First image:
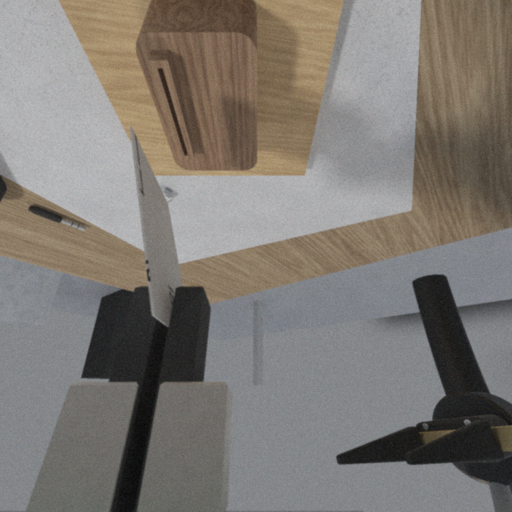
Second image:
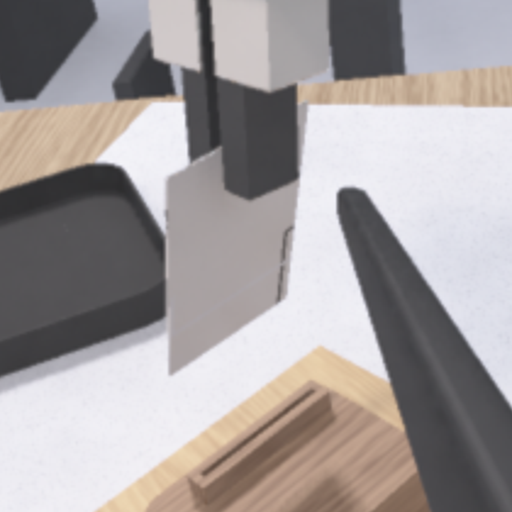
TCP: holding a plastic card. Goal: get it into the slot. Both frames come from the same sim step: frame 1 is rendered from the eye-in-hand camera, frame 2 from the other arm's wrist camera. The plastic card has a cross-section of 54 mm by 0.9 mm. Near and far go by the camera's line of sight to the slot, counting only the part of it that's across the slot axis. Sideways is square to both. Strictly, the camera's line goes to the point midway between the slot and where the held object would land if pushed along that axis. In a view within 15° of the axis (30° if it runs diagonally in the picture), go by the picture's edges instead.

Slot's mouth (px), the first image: [175, 118]
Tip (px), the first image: [152, 171]
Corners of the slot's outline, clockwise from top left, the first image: [157, 68], [162, 68], [188, 155], [184, 155]
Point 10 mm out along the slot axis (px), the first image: [172, 130]
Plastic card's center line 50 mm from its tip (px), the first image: [164, 253]
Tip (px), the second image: [229, 335]
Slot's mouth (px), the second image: [260, 431]
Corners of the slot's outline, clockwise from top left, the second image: [199, 473], [311, 388], [316, 391], [204, 477]
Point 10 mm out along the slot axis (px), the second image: [255, 410]
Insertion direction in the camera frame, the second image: [0.20, 0.83, 0.53]
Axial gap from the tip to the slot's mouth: 40.9 mm
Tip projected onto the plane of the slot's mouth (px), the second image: [248, 422]
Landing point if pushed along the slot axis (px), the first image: [163, 118]

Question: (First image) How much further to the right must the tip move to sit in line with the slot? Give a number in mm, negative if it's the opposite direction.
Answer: 6.0

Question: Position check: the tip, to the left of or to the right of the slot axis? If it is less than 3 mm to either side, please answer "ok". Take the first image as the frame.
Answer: Left

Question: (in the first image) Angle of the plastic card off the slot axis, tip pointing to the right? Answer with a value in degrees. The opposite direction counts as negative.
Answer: -14

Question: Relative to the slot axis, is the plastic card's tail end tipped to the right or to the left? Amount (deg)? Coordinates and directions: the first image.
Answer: Right, 14 deg

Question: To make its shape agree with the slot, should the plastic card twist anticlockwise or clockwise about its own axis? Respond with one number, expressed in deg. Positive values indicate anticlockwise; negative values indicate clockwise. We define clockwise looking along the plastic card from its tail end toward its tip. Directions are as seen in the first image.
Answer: 0

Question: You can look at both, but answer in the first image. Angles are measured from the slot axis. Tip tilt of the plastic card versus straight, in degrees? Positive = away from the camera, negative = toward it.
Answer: +8°

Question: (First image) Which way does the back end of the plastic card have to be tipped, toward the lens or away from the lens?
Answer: Away from the lens

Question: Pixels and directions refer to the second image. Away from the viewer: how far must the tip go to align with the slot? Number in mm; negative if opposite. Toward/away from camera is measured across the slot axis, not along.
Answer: -5.5

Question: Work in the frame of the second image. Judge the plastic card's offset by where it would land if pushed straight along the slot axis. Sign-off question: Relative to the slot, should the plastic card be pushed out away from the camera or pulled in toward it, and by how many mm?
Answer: In toward the camera, 5.5 mm
